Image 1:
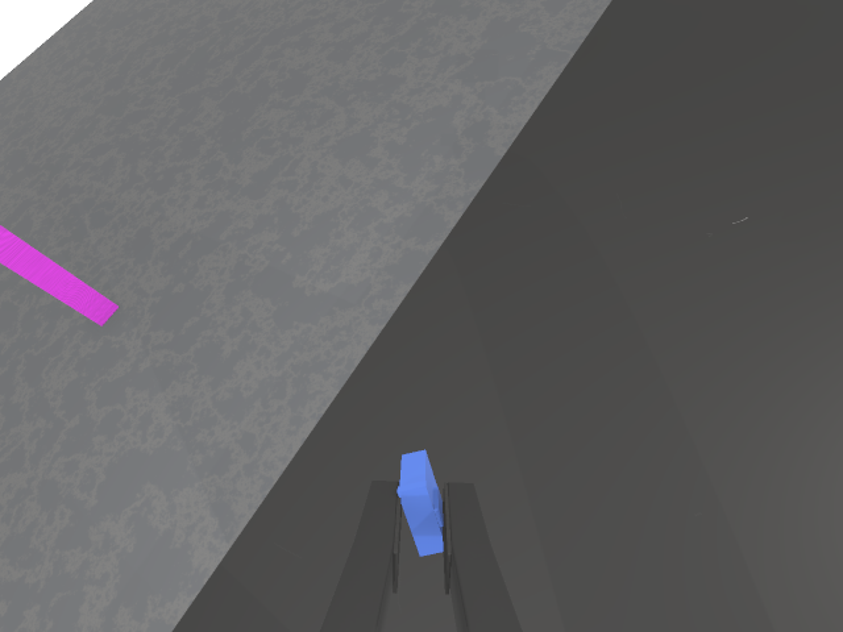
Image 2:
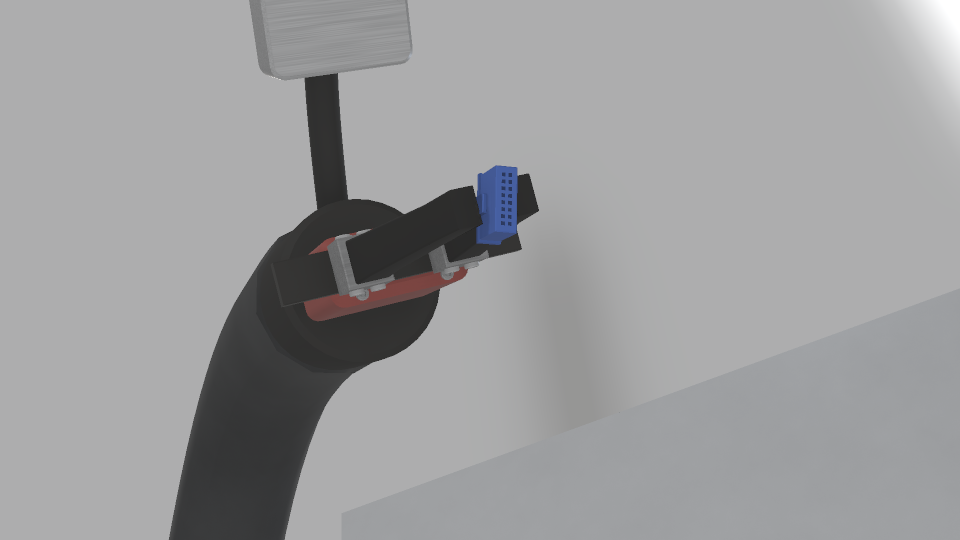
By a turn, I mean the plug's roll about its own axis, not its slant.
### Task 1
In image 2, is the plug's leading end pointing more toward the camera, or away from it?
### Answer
Toward
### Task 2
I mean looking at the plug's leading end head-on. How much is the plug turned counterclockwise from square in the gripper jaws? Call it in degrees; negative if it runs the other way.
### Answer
-17
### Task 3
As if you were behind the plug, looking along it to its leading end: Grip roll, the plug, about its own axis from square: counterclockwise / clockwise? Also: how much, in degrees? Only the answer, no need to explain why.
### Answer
17° counterclockwise
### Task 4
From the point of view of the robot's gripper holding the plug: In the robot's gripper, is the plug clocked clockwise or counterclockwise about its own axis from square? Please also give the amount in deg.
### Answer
17° counterclockwise
